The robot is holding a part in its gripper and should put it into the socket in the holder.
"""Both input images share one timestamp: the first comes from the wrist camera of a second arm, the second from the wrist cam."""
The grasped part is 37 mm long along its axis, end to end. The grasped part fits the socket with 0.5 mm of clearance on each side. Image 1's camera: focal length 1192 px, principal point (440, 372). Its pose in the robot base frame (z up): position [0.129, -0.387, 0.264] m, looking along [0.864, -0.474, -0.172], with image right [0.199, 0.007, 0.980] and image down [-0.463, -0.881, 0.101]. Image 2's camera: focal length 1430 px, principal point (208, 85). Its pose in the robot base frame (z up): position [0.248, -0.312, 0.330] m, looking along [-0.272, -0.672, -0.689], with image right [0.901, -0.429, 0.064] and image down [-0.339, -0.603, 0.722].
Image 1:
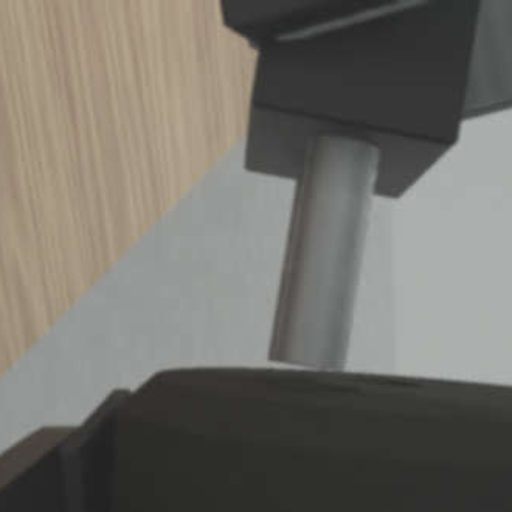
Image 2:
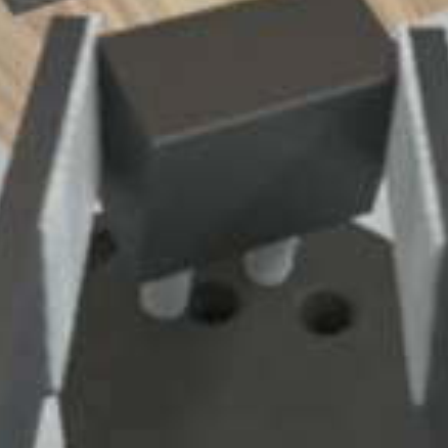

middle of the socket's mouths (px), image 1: (349, 384)
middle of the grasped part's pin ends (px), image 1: (303, 365)
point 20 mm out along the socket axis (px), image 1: (370, 118)
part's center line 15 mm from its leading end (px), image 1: (336, 158)
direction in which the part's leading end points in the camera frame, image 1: [-0.16, 0.99, -0.02]
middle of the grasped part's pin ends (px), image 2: (216, 282)
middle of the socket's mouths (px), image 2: (269, 303)
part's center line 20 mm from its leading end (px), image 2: (236, 167)
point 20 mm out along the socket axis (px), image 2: (276, 181)
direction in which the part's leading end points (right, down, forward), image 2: [-0.09, 0.65, 0.75]
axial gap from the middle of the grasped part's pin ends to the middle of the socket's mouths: 1.4 mm
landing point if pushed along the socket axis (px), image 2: (216, 290)
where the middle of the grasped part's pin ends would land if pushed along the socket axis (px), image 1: (301, 384)
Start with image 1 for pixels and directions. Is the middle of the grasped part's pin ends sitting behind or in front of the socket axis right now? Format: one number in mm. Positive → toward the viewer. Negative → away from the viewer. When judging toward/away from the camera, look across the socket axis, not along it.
4.7
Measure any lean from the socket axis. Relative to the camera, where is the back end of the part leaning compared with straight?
Away from the camera
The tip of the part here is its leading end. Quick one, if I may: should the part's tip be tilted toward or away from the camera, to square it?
Away
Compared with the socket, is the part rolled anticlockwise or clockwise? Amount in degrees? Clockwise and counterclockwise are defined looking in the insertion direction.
30° anticlockwise
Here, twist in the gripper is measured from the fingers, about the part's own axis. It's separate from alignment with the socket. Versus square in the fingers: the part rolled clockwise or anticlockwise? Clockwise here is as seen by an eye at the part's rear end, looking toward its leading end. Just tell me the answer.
anticlockwise
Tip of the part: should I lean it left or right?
Right.
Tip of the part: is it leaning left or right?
Left.
